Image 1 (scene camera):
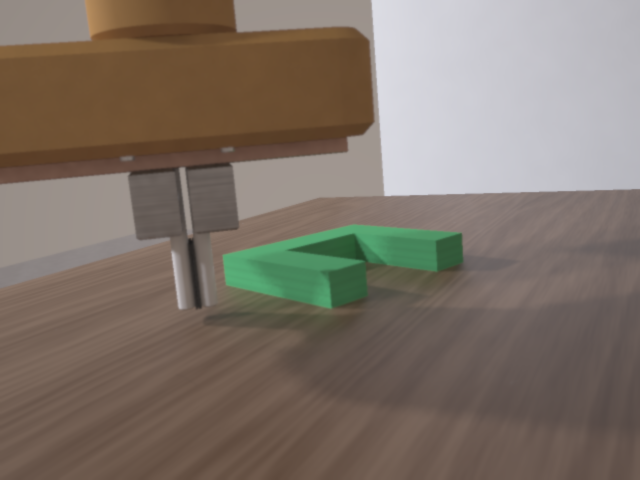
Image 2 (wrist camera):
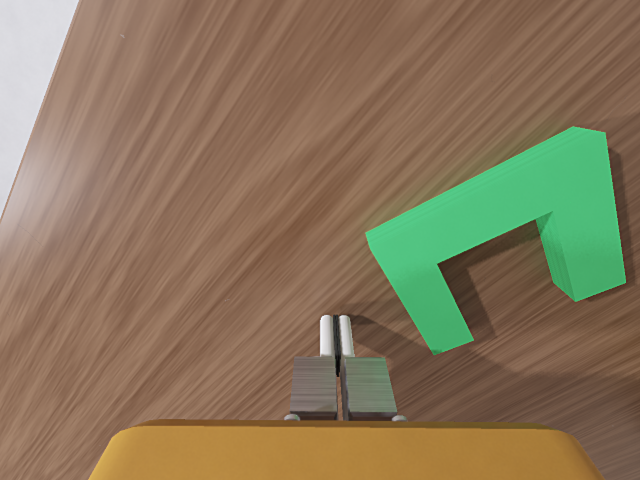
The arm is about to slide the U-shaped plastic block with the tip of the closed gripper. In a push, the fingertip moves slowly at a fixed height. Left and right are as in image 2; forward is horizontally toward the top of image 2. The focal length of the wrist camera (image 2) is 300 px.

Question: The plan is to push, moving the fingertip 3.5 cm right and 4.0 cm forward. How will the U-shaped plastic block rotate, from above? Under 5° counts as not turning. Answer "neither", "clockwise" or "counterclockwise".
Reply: clockwise
